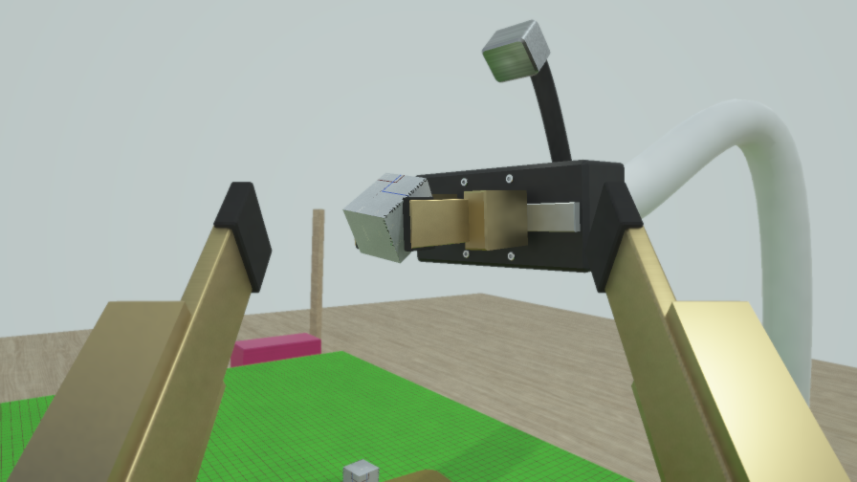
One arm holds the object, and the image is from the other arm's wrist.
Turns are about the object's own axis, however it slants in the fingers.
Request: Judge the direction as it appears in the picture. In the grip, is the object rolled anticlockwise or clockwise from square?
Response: clockwise
